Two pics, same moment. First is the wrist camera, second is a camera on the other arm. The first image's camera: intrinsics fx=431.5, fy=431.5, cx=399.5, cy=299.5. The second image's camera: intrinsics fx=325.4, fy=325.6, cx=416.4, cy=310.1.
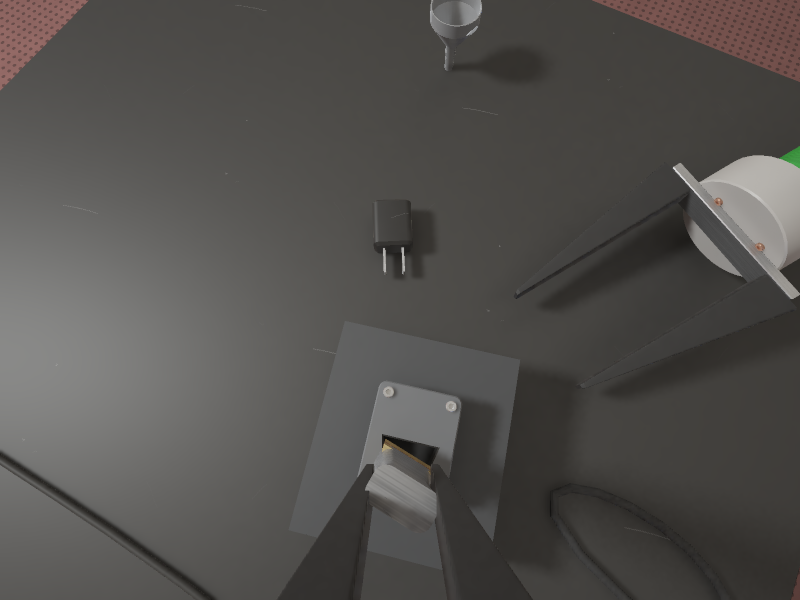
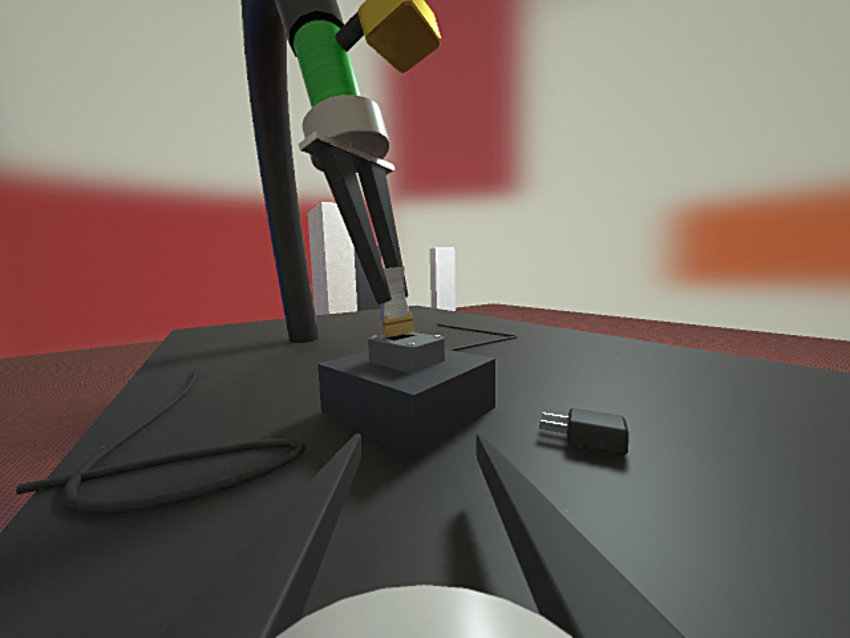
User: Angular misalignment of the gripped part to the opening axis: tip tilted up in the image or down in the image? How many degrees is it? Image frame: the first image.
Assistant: 6° up

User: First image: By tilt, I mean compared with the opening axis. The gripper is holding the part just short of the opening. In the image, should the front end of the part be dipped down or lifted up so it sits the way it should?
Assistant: down

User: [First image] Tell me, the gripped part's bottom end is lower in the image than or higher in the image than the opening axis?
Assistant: lower

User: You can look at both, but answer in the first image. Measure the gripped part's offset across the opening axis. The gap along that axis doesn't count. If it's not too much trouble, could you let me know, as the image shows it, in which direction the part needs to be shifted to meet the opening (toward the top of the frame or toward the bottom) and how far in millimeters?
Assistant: Toward the top of the frame, 3.7 mm

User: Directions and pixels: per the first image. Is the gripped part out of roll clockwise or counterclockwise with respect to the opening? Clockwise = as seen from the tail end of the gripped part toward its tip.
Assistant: clockwise

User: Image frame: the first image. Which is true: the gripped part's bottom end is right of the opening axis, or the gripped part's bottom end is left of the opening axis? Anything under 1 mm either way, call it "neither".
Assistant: left

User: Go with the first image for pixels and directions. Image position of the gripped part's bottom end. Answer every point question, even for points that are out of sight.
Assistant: [401, 466]

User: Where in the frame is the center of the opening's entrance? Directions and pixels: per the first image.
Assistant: [407, 457]

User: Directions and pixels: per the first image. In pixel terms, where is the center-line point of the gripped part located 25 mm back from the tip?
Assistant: [402, 478]

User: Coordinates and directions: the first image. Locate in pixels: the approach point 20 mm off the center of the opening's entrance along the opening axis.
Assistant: [407, 460]

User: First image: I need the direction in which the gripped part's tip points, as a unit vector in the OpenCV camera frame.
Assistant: [0.00, 0.18, 0.98]

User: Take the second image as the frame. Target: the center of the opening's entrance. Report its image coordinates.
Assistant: [399, 336]

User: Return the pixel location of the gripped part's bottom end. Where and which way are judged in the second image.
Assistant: [397, 334]

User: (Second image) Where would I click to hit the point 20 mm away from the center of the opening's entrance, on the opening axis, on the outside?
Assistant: [398, 313]

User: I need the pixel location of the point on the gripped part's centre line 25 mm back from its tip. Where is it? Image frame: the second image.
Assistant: [393, 305]

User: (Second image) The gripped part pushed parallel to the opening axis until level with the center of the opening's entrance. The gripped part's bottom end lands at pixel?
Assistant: [397, 335]

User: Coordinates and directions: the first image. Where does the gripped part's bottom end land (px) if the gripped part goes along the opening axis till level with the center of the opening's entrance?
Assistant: [401, 465]
